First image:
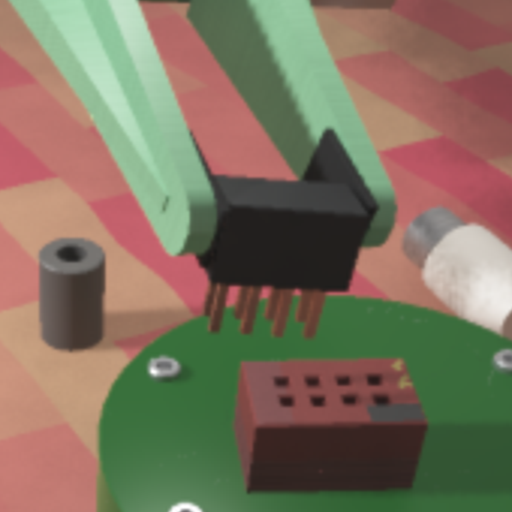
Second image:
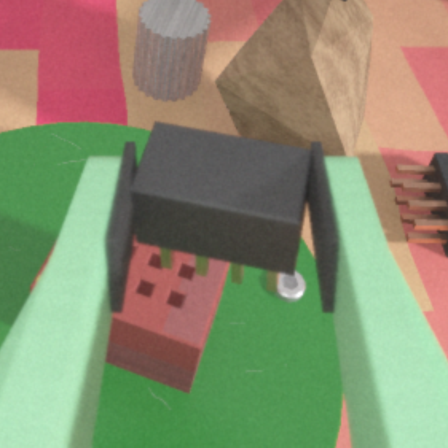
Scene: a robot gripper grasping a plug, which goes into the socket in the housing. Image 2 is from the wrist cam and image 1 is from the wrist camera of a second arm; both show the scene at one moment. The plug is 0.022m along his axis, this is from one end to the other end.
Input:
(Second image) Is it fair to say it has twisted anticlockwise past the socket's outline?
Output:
Yes
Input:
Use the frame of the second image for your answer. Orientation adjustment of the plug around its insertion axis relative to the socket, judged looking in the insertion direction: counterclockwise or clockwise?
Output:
clockwise
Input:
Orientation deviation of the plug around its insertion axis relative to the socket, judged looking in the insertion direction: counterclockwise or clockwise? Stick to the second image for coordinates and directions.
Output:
counterclockwise
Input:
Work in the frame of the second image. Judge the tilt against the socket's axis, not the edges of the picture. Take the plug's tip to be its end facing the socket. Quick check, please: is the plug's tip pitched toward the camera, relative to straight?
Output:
No
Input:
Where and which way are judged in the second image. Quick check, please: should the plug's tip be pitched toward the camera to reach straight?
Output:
Yes
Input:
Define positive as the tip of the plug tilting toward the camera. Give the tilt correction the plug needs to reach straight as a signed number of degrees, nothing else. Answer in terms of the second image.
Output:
5
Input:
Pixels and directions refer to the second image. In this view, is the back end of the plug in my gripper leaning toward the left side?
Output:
Yes
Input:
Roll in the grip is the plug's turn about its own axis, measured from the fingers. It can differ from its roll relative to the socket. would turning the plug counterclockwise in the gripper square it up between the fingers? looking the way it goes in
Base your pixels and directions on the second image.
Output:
yes
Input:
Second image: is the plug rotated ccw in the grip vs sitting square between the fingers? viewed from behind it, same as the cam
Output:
no
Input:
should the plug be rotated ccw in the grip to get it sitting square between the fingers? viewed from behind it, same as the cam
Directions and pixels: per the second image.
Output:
yes
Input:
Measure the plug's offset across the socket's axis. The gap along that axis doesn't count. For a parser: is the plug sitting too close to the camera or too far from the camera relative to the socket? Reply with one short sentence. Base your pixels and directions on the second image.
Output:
It is too close to the camera.
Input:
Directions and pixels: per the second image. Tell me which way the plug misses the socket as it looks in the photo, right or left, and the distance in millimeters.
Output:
Right, 13 millimeters
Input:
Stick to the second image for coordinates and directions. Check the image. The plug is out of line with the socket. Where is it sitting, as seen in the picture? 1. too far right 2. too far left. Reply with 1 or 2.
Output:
1
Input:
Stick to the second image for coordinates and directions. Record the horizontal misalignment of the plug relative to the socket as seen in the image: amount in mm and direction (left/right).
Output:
13 mm right
